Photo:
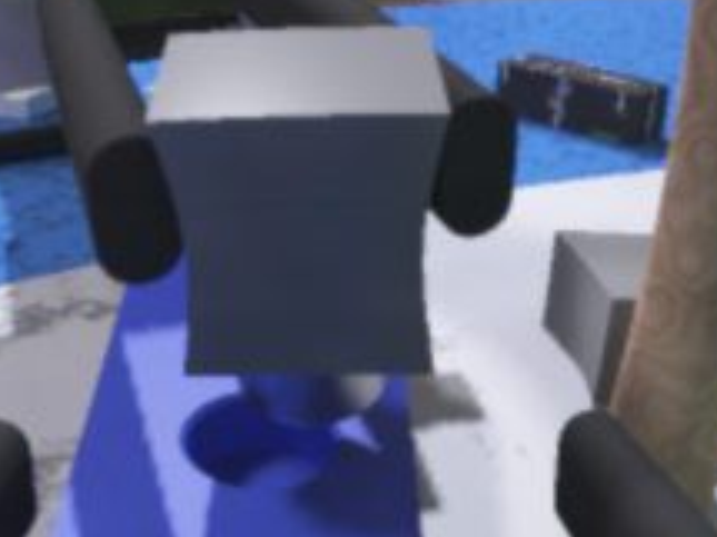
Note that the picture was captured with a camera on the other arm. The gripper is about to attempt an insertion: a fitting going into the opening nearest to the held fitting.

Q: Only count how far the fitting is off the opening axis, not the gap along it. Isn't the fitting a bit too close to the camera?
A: No
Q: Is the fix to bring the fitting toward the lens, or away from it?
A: Toward the lens, 1.9 mm.
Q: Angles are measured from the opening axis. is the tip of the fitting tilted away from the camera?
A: yes
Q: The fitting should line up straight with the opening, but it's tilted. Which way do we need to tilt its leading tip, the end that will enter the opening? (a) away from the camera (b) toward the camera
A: b
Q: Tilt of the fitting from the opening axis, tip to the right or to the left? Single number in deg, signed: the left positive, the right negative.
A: -3
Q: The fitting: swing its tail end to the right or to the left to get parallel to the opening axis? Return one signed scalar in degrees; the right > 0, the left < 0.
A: 3
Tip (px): [311, 377]
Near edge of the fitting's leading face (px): [312, 426]
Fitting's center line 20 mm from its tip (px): [307, 262]
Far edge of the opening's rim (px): [262, 393]
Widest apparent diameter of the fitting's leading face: 141 px
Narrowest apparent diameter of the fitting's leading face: 92 px
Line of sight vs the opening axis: 53°
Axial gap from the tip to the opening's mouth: 0.93 cm
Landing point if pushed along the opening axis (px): [309, 430]
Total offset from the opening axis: 0.74 cm
